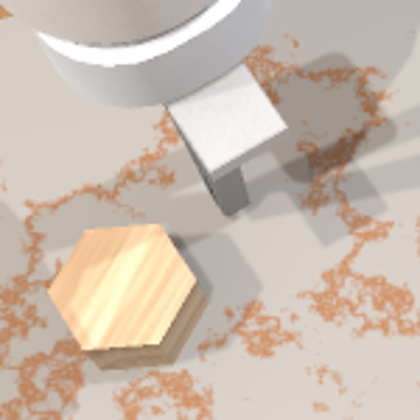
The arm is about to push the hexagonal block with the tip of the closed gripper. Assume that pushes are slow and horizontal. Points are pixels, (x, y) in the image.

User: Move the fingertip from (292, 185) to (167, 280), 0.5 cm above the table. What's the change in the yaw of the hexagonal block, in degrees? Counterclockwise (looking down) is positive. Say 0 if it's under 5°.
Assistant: 0
